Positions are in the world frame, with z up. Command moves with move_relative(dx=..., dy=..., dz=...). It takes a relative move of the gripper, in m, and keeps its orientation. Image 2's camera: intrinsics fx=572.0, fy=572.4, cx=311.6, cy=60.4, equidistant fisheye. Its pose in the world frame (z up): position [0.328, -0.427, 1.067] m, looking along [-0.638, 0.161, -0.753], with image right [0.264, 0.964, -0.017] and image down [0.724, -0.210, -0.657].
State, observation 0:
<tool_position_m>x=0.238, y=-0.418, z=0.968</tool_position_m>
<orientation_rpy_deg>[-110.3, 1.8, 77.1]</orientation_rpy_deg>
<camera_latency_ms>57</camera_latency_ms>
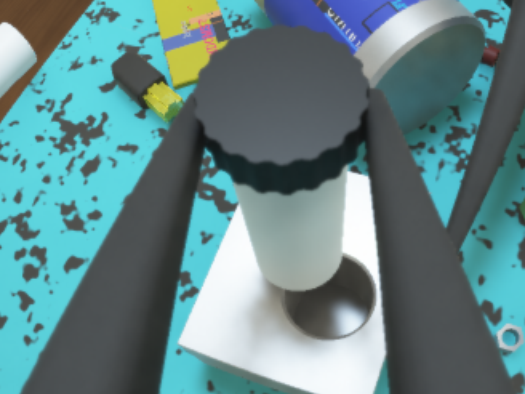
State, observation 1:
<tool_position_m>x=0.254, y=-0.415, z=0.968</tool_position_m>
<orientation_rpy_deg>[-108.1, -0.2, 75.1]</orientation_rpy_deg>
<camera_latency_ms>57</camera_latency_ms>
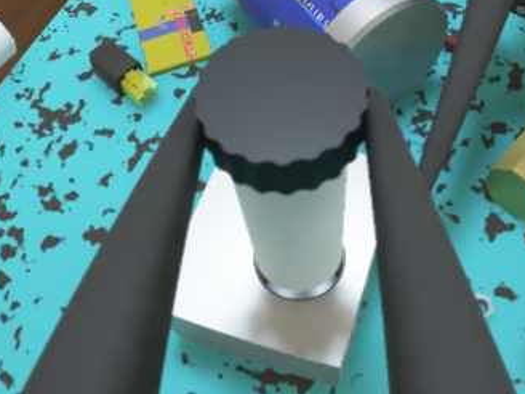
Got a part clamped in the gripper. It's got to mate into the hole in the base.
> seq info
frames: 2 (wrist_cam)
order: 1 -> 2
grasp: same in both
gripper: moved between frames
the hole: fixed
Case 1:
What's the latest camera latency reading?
57 ms
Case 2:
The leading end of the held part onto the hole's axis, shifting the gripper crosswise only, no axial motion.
move_relative(dx=0.000, dy=0.000, dz=0.000)
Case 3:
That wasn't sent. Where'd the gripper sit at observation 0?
x=0.238, y=-0.418, z=0.968
